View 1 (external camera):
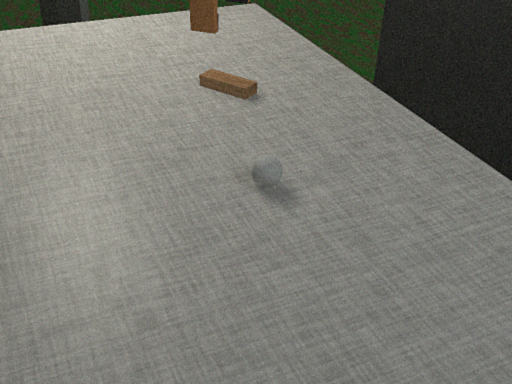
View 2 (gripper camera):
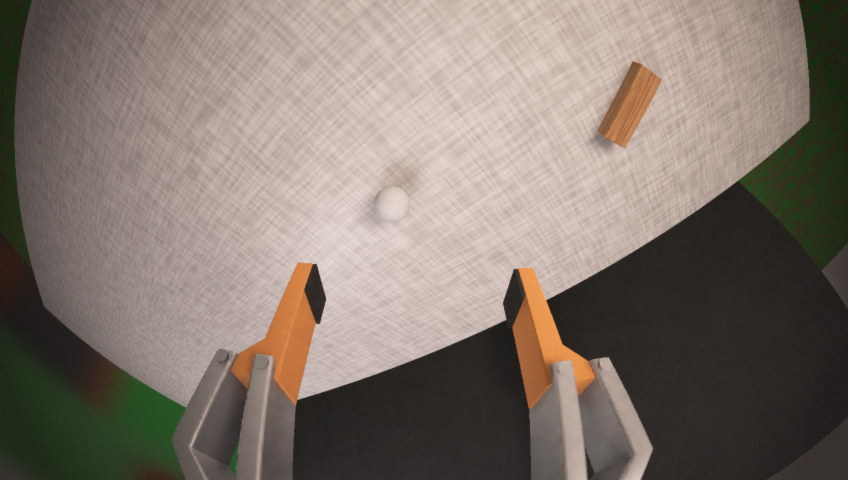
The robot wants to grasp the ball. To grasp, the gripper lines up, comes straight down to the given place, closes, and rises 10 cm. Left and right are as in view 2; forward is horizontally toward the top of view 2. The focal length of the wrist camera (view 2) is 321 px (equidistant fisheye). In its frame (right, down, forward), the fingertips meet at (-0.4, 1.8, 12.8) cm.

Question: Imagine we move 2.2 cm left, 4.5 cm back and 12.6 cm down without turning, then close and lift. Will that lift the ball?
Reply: No.

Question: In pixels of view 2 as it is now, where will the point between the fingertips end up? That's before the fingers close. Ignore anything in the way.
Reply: (390, 204)

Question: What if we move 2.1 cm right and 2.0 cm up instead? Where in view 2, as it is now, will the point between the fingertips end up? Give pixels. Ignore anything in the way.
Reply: (473, 325)

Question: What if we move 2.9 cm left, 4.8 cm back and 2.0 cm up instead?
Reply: (357, 379)

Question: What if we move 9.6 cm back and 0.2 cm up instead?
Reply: (418, 387)

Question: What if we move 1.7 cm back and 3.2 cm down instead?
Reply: (416, 261)
